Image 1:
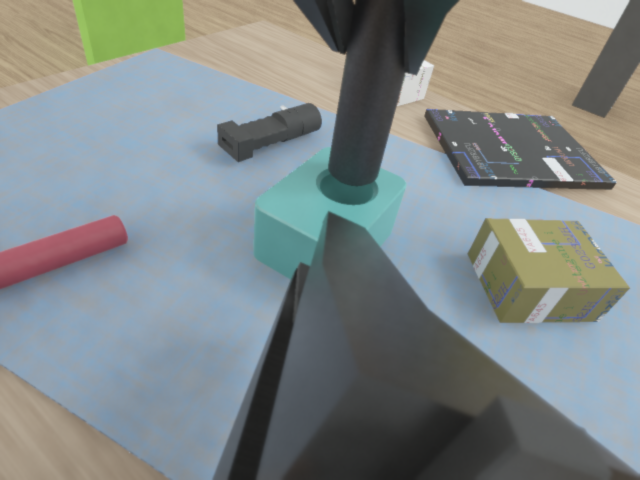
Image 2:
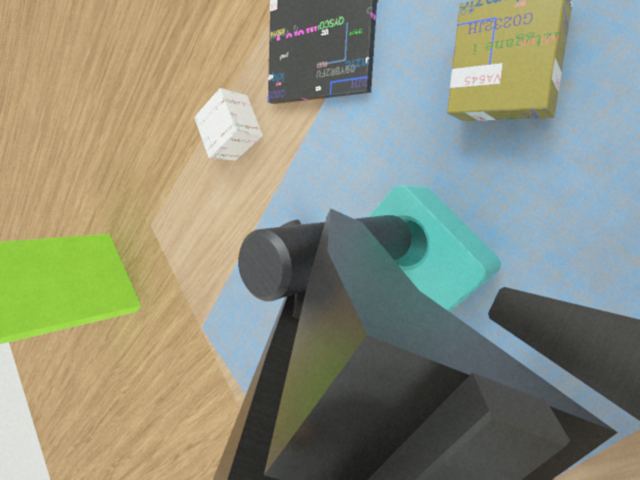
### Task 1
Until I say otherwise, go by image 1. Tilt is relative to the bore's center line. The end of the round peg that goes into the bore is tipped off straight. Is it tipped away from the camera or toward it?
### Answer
away

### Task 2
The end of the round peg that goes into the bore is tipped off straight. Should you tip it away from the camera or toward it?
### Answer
toward

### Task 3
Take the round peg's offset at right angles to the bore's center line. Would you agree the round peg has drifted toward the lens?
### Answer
No

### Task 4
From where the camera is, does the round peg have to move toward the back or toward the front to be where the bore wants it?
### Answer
front

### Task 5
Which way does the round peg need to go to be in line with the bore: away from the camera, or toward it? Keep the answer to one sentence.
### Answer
It needs to go toward the camera.

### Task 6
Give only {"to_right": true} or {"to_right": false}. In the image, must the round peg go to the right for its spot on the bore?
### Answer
{"to_right": false}

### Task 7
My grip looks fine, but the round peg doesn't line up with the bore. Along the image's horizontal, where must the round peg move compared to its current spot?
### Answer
To the left of it.

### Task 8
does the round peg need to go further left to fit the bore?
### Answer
yes
